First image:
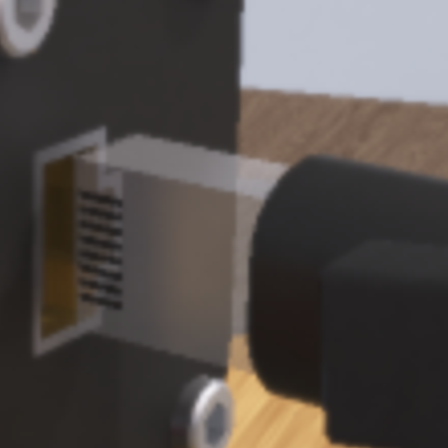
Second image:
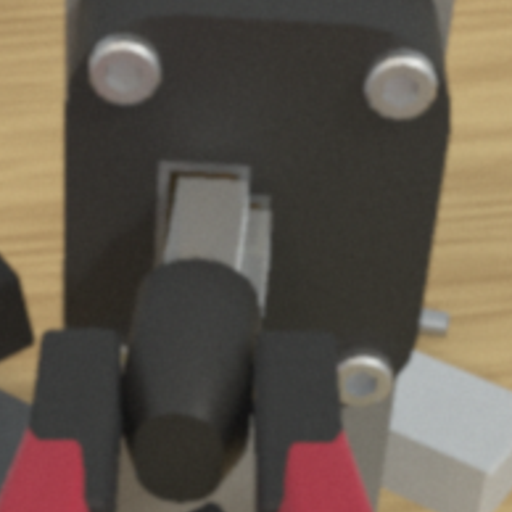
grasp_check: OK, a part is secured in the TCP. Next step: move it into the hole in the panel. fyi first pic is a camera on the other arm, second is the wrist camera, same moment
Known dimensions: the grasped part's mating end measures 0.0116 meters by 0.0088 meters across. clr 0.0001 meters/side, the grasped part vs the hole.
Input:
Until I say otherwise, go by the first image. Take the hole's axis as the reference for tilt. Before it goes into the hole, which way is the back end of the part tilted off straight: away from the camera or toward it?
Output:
The back end is tilted 4° toward the camera.
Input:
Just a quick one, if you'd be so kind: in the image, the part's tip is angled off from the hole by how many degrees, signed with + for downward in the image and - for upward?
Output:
-2°
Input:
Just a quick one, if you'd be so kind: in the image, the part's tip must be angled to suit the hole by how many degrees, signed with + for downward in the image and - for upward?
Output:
+2°
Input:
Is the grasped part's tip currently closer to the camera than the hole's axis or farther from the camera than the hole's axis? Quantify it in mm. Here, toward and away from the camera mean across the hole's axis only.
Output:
0.9 mm farther
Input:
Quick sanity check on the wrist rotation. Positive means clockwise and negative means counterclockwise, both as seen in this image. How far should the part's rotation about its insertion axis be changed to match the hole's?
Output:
3°
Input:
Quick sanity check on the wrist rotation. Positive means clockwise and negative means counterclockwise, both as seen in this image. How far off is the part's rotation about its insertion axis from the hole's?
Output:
-3°
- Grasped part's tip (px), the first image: [102, 230]
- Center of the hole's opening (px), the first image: [69, 241]
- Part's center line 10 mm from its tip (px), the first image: [228, 259]
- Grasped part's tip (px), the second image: [213, 227]
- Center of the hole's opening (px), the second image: [201, 222]
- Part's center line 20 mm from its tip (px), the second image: [193, 357]
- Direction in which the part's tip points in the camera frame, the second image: [0.09, -0.67, 0.74]
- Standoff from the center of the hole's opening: 1.9 mm
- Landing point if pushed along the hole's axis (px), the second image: [213, 216]
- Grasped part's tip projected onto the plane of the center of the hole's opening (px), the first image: [78, 226]
